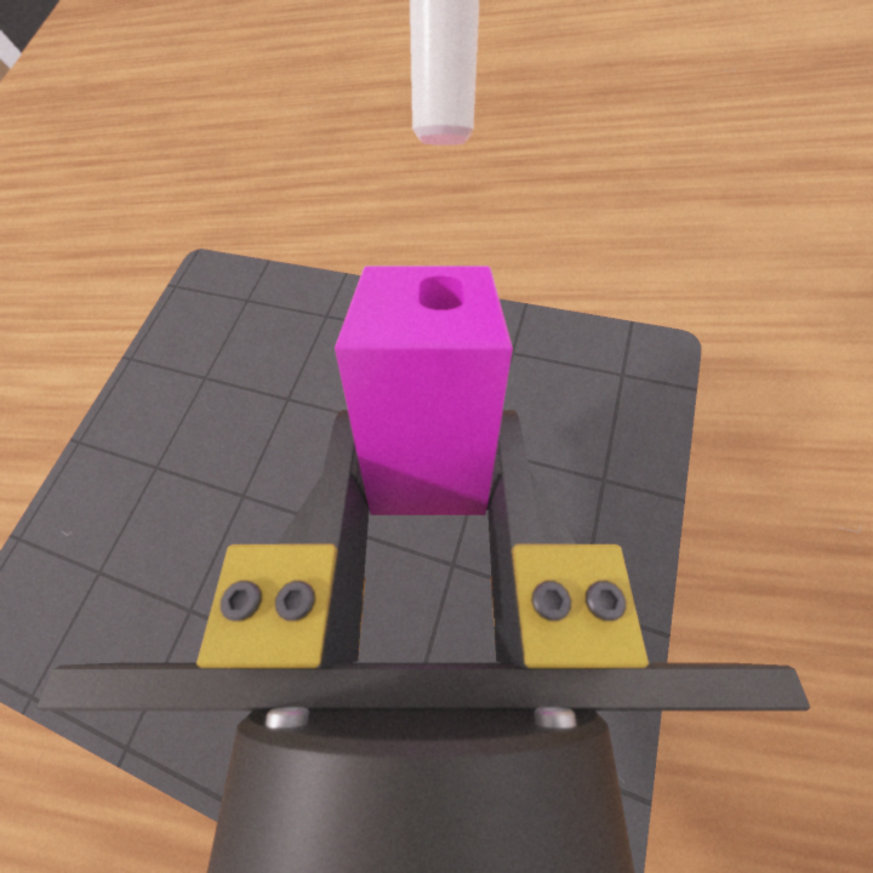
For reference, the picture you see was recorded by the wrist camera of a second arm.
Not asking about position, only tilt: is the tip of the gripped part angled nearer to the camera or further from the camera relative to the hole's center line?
nearer
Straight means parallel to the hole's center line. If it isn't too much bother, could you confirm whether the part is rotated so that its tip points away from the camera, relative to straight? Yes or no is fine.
No
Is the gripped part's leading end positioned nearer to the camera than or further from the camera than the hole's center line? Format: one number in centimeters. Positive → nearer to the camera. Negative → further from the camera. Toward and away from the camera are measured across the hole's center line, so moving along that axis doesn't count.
0.32
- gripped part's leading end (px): (443, 140)
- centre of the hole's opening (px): (441, 291)
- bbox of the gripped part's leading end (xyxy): [419, 134, 466, 144]
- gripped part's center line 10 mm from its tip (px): (444, 36)
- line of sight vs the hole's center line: 66.6 deg
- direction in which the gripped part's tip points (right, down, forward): [-0.01, 0.84, 0.55]
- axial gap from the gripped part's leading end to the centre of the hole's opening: 2.24 cm
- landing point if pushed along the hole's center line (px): (441, 299)
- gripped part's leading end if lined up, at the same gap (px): (442, 137)
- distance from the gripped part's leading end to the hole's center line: 0.32 cm
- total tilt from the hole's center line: 11.2 deg
